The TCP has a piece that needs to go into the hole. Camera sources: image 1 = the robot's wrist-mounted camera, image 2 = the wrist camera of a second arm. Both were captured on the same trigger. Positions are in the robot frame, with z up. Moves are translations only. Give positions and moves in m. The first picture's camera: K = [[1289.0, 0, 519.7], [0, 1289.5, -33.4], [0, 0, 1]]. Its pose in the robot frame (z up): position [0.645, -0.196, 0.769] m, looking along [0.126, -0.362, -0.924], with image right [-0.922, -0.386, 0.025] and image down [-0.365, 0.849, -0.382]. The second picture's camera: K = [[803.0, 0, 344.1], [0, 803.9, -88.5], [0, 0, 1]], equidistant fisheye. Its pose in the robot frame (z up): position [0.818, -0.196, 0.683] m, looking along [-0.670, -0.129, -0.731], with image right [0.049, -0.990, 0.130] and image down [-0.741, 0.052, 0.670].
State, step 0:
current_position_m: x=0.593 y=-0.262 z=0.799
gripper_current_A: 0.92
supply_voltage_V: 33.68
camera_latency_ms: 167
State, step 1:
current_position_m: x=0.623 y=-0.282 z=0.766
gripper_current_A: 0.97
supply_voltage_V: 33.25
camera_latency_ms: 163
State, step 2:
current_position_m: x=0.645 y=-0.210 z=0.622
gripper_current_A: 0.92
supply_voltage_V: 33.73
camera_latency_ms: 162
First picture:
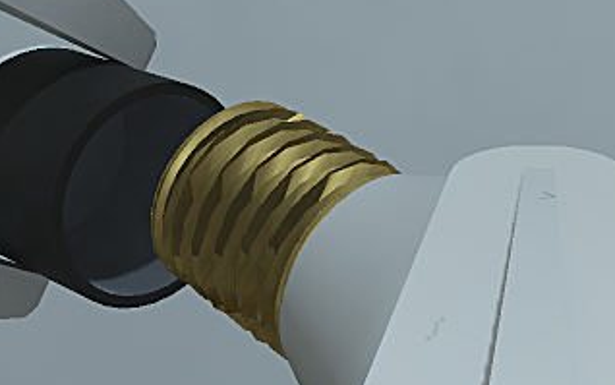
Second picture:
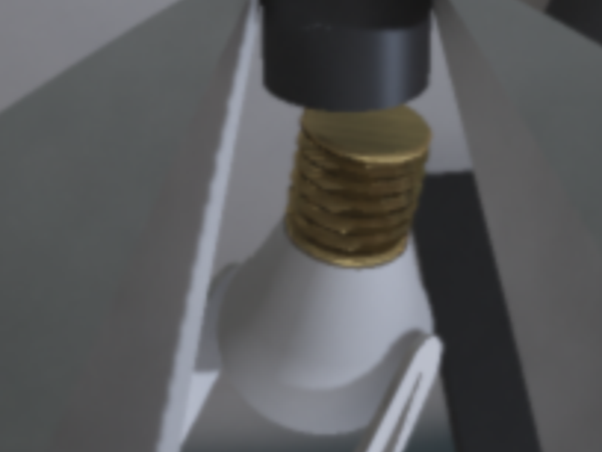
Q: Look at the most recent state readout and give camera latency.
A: 162 ms
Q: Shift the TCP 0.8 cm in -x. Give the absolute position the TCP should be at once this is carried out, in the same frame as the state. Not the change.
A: x=0.637 y=-0.210 z=0.622
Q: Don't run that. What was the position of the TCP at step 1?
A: x=0.623 y=-0.282 z=0.766
